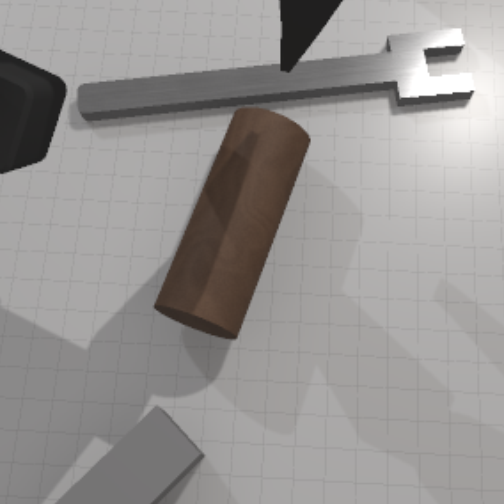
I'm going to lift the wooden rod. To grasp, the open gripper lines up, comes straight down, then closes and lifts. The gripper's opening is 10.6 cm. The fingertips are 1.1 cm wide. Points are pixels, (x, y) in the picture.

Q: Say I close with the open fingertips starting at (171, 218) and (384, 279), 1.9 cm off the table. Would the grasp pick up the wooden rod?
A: Yes
